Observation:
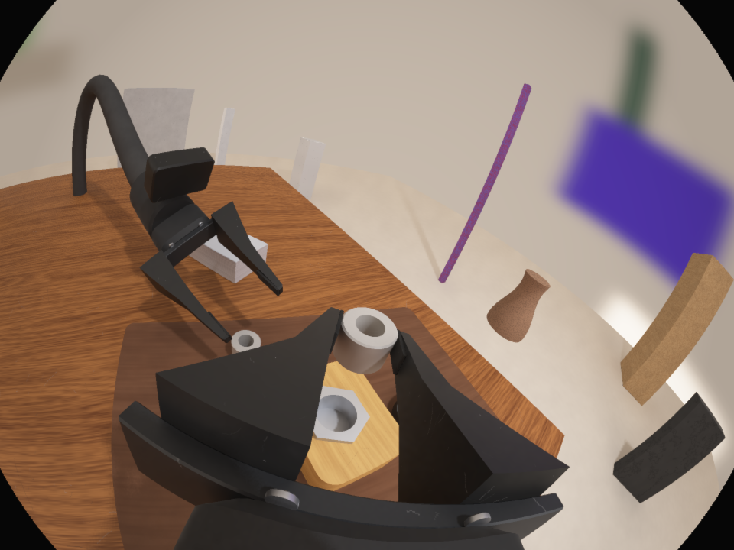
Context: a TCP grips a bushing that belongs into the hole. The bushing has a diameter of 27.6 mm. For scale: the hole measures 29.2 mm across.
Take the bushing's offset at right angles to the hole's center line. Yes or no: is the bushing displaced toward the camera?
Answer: No
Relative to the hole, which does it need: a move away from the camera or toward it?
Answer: toward
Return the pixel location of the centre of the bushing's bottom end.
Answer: [359, 352]
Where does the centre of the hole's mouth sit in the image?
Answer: [336, 412]
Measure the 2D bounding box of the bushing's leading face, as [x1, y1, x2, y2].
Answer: [332, 333, 384, 374]
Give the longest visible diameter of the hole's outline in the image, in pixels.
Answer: 43 px
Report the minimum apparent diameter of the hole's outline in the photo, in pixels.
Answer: 35 px
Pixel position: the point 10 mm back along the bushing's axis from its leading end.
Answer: [364, 339]
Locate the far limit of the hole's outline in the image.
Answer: [344, 397]
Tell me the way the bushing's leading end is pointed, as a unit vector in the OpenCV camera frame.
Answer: [-0.29, 0.82, 0.49]
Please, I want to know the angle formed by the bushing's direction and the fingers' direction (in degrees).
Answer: 72 degrees
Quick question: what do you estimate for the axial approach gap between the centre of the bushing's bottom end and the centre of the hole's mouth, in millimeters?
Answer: 62.5 mm
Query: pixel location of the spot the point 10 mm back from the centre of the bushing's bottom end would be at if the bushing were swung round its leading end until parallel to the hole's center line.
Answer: [365, 339]
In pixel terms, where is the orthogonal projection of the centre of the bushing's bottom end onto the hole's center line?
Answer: [364, 358]
